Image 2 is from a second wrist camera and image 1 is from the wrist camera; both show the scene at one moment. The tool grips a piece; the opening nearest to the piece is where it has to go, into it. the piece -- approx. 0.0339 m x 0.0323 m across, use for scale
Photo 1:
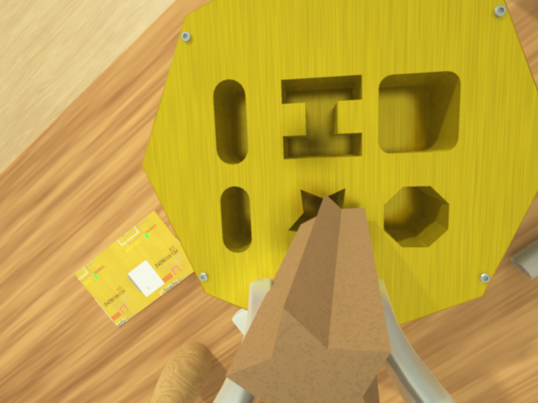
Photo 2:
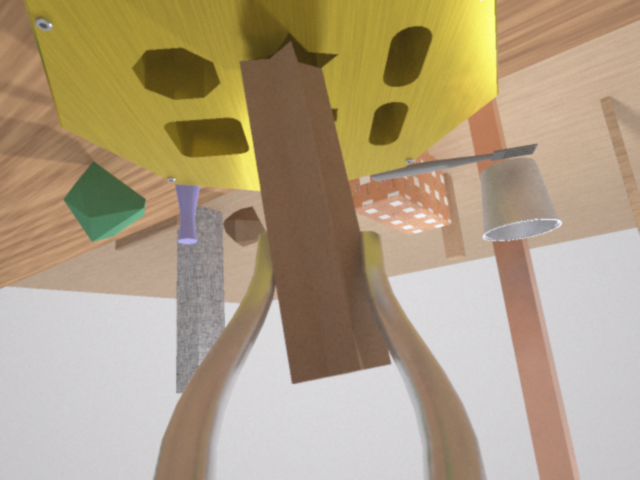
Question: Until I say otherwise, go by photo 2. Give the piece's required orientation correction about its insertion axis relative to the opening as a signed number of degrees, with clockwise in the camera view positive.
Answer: -20°
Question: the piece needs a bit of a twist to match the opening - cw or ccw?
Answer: ccw
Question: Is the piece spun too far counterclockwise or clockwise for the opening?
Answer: Clockwise
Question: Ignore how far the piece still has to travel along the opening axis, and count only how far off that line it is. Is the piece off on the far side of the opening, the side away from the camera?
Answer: No
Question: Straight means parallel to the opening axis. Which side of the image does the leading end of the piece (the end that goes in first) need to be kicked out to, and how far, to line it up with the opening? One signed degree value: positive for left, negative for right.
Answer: -6°
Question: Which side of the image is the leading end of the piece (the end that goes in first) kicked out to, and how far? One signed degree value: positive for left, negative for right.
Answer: 6°
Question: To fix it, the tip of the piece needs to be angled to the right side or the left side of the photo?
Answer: It needs to be angled to the right side.
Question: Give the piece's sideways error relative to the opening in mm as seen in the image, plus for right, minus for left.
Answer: -5.9 mm
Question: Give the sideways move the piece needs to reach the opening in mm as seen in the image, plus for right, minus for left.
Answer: +5.9 mm
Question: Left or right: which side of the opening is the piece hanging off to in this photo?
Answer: left
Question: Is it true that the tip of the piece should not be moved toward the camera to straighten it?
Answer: No
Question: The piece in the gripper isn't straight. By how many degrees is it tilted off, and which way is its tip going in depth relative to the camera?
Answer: 3°, tip away from the camera
